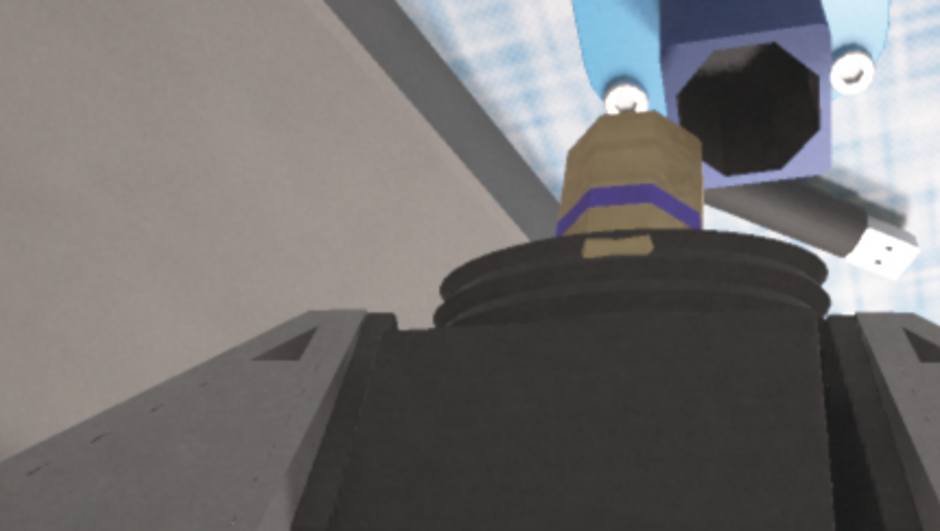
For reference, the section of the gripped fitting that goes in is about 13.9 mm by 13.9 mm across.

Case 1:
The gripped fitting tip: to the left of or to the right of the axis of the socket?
Left
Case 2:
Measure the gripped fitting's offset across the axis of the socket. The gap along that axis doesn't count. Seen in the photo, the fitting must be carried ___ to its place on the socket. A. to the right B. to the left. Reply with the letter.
A
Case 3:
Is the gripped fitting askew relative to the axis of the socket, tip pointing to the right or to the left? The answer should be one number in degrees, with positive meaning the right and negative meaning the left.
+2.8
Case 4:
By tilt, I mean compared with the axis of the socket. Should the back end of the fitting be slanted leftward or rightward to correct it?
It should be slanted rightward.
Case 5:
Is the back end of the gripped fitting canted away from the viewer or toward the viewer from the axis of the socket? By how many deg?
Away, 8.3°
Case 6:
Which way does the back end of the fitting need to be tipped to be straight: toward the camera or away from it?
The back end needs to be tipped toward the camera.
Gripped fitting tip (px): (636, 163)
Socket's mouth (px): (748, 113)
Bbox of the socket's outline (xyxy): [676, 43, 820, 176]
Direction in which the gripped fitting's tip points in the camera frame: [0.06, -0.80, 0.59]
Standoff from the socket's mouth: 10.5 mm
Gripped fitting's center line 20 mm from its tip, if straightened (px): (634, 279)
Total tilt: 8.8°
